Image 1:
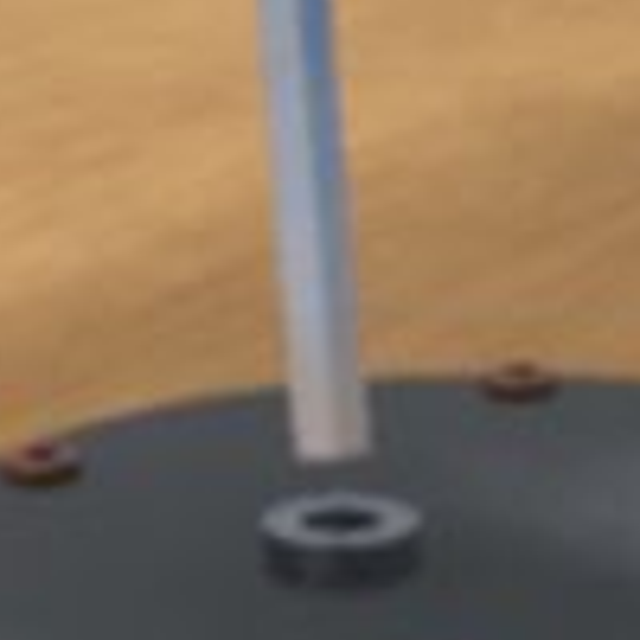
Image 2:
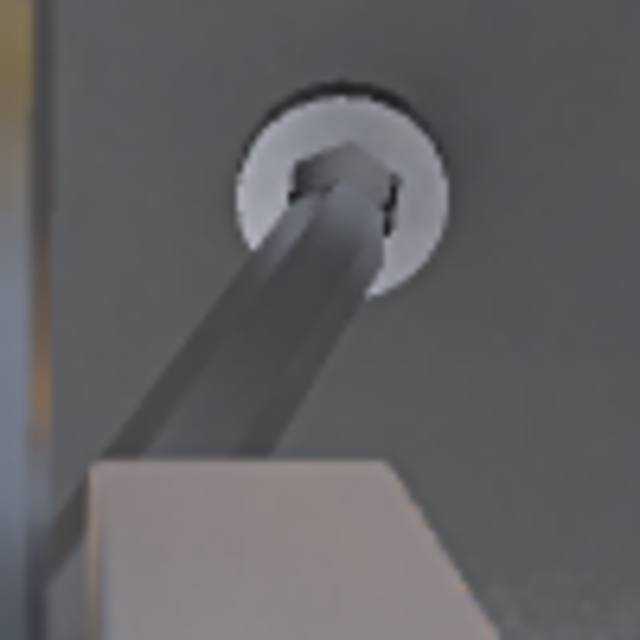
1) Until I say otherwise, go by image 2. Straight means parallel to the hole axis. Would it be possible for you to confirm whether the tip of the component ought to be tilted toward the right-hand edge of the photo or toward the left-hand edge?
It ought to be tilted toward the left-hand edge.

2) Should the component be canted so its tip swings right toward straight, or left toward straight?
Left

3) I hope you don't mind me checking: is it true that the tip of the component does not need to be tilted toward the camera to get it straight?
No

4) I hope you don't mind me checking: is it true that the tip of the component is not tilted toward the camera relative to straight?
Yes

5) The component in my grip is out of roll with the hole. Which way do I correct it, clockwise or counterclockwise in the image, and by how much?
Clockwise, by 6°.
